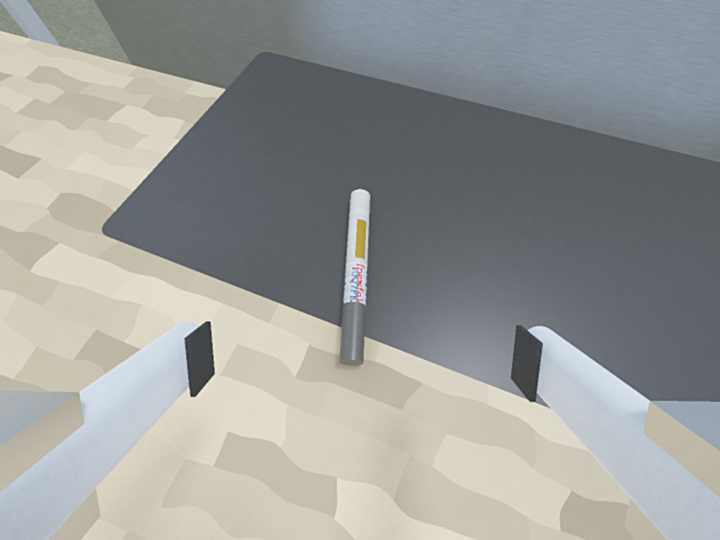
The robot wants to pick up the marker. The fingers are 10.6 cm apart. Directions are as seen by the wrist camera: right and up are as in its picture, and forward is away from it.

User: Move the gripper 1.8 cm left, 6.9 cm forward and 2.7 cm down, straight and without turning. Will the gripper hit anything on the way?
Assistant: No.

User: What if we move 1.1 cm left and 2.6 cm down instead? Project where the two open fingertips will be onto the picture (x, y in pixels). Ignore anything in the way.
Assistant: (183, 419) and (482, 424)

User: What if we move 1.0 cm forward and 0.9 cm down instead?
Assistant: (224, 364) and (501, 368)

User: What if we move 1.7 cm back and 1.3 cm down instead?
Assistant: (189, 403) and (538, 409)

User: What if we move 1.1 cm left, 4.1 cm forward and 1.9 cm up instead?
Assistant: (225, 288) and (450, 290)

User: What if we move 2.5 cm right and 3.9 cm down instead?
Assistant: (284, 457) and (584, 462)

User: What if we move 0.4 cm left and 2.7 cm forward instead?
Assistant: (231, 333) and (476, 337)

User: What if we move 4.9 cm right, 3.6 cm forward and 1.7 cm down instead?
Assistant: (352, 366) and (584, 369)

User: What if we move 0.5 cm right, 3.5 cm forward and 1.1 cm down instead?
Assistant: (255, 355) and (489, 358)
